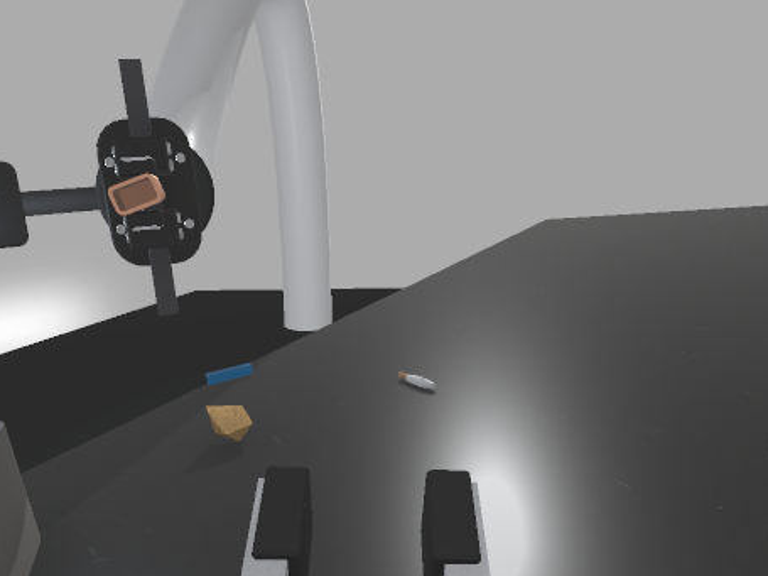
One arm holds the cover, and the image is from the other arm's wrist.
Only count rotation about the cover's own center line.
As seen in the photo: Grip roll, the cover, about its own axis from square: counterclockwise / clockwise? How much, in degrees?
counterclockwise, 16 degrees
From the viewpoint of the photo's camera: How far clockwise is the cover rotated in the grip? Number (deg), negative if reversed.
-16
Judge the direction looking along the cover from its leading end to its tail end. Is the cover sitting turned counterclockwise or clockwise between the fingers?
counterclockwise
